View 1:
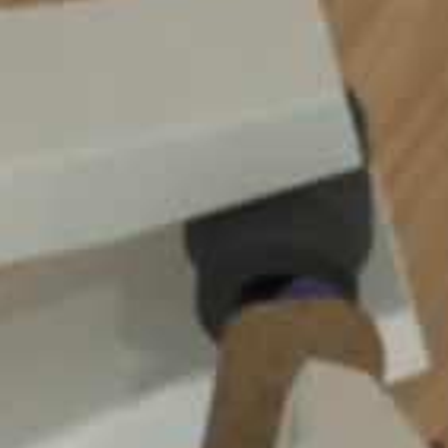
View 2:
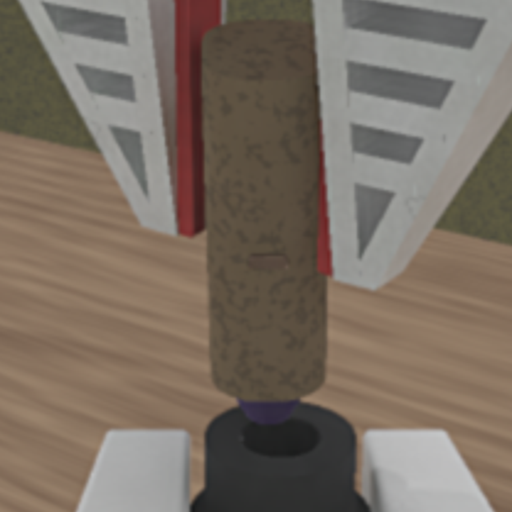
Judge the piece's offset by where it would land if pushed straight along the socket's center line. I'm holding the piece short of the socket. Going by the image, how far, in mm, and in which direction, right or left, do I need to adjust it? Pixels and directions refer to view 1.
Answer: 2.8 mm, left

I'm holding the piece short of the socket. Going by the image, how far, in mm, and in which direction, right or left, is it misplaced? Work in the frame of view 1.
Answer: 2.8 mm, right

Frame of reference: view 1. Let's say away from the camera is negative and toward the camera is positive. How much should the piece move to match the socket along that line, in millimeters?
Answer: -1.8 mm

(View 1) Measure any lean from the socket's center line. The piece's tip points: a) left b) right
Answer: b
